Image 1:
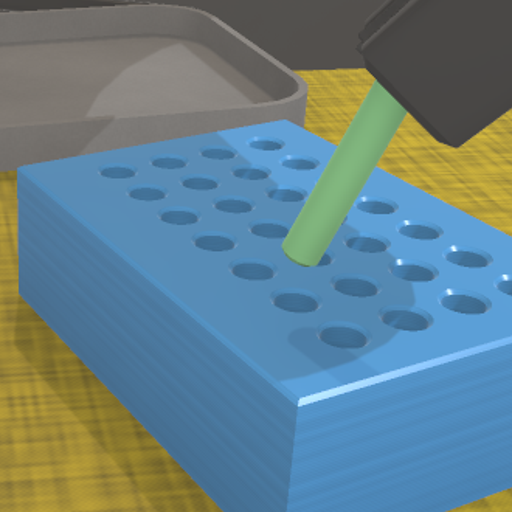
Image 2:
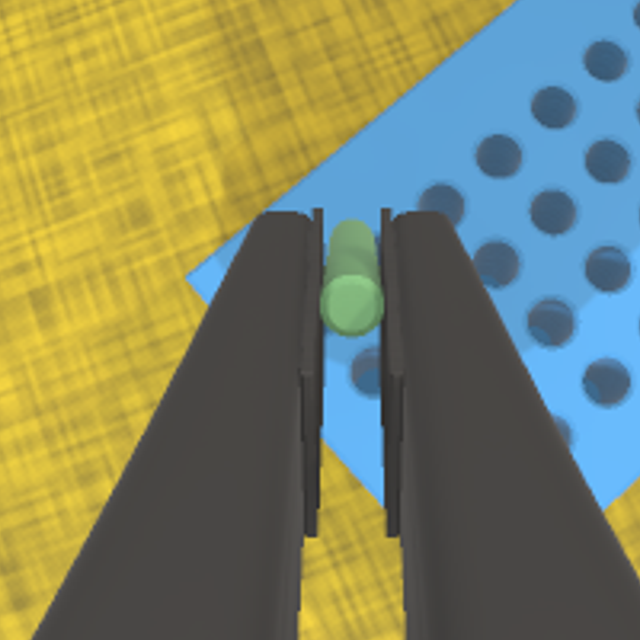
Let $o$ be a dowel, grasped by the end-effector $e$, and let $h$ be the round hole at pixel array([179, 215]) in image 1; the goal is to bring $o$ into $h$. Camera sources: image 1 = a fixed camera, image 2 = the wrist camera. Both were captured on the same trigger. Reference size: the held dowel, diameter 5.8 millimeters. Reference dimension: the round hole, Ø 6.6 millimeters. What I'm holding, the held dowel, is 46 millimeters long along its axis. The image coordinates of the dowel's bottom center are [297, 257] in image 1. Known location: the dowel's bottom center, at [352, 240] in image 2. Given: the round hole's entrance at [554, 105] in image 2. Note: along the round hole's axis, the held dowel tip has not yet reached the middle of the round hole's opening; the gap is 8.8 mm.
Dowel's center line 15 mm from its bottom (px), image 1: [348, 170]
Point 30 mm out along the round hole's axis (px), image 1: [188, 46]
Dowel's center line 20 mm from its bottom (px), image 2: [352, 263]
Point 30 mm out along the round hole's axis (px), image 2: [588, 14]
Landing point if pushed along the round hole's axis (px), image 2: [354, 255]
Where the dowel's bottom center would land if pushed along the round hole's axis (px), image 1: [292, 311]

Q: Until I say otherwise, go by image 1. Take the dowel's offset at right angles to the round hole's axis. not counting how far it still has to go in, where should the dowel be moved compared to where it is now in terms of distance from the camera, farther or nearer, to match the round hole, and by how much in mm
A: farther, 31.2 mm

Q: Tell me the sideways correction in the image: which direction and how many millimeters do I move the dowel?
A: Left, 18.8 mm

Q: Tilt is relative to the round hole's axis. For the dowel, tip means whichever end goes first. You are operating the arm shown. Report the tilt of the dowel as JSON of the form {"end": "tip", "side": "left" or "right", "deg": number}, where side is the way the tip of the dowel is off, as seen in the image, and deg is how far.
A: {"end": "tip", "side": "left", "deg": 22}

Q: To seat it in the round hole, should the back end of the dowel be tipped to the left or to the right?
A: left
